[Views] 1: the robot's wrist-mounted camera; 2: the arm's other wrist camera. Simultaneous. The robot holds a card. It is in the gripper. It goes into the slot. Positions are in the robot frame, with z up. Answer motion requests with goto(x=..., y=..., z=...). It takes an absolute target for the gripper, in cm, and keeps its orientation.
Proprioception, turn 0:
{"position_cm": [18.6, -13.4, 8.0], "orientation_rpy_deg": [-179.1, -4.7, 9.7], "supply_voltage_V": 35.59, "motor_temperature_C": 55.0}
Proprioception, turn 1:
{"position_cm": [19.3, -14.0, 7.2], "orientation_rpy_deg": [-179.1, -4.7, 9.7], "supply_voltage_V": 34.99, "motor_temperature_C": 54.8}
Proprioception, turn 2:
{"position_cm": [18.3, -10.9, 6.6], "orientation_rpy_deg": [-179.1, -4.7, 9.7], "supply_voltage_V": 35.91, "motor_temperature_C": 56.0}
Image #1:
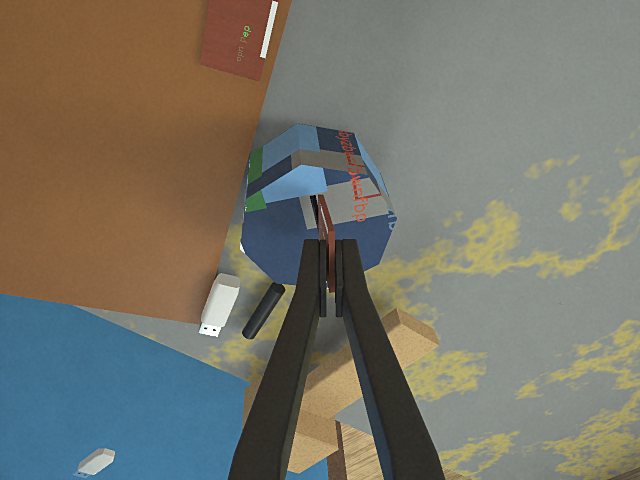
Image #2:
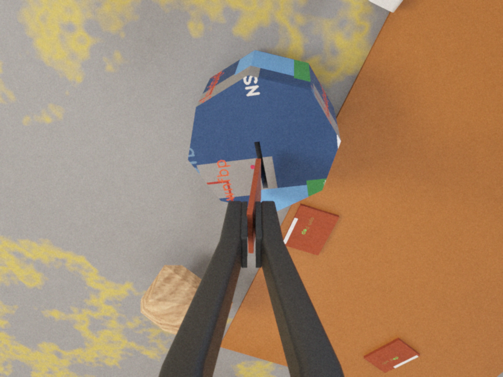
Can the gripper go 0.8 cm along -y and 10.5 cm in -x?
goto(x=7.8, y=-11.7, z=6.6)
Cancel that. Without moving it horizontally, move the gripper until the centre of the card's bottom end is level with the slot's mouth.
goto(x=18.3, y=-10.9, z=6.0)
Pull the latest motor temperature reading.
56.0 C
